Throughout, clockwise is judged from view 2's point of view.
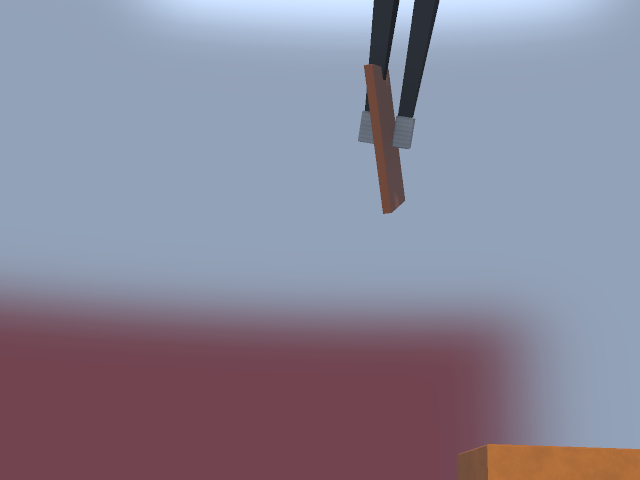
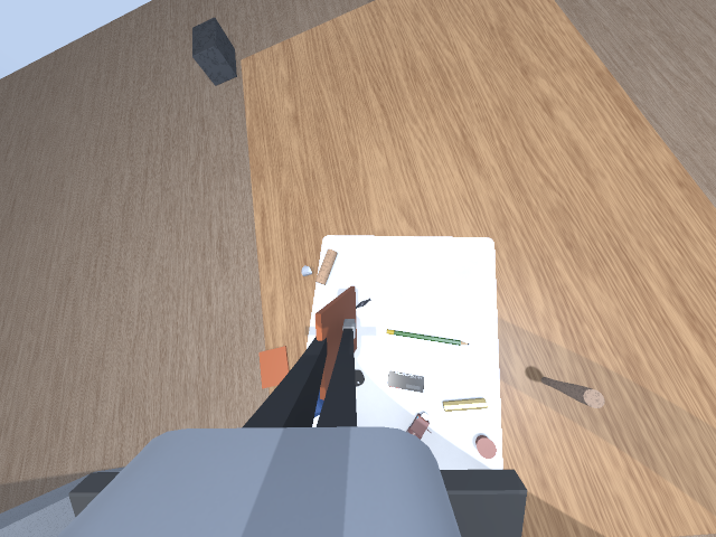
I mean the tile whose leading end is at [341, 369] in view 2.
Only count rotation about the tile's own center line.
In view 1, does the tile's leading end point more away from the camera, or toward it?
Toward
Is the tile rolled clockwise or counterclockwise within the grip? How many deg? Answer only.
16 deg clockwise
